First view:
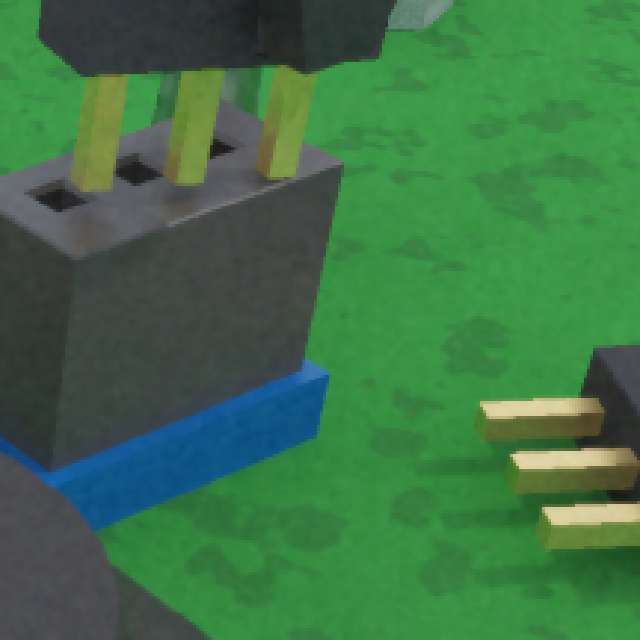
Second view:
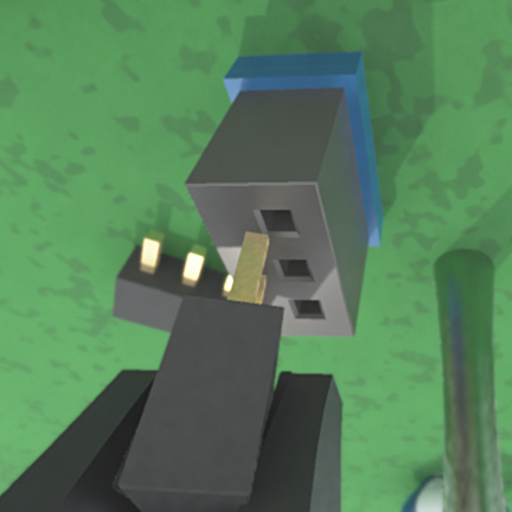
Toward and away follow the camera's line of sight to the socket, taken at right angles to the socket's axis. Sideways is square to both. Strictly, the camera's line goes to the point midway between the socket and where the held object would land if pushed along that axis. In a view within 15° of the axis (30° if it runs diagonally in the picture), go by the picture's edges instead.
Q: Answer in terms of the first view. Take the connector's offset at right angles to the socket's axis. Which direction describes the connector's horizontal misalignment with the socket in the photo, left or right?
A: Right

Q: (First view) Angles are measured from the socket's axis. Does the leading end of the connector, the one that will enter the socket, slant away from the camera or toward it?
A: toward

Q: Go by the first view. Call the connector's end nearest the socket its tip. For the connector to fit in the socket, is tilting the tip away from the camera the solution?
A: Yes

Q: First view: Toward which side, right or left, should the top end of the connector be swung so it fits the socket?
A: left

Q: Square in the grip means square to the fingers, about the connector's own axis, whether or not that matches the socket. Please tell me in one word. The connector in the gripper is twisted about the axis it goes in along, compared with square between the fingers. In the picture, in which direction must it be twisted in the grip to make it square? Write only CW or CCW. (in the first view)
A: CCW

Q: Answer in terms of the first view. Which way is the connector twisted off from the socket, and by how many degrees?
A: Clockwise, 18°

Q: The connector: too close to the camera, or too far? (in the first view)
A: Too close

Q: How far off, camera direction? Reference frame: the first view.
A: 4.3 mm too close to the camera.

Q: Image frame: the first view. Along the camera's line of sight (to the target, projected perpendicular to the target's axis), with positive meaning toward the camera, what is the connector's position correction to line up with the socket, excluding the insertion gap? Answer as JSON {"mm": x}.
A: {"mm": -4.3}
